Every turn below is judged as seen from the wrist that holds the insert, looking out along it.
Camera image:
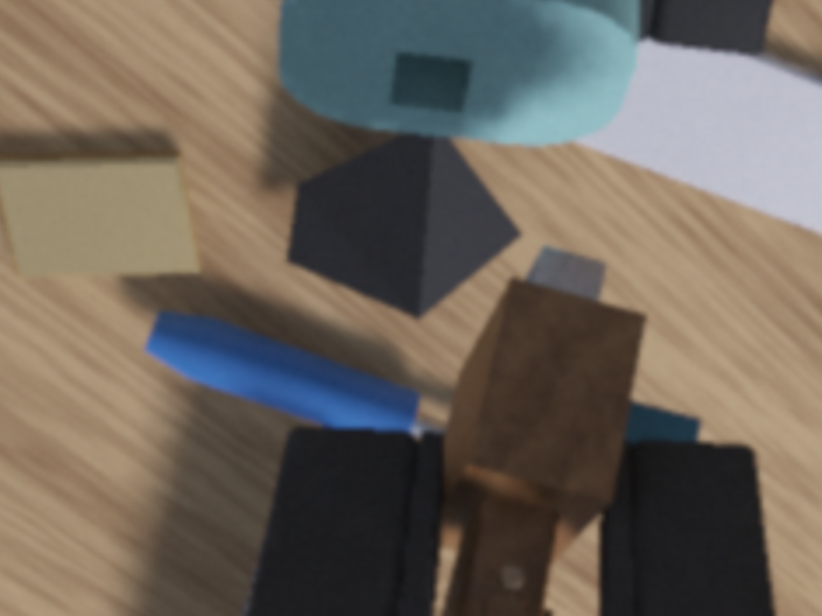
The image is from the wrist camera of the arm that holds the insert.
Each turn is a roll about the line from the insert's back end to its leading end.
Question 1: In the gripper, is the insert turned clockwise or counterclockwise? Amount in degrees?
11.3° clockwise
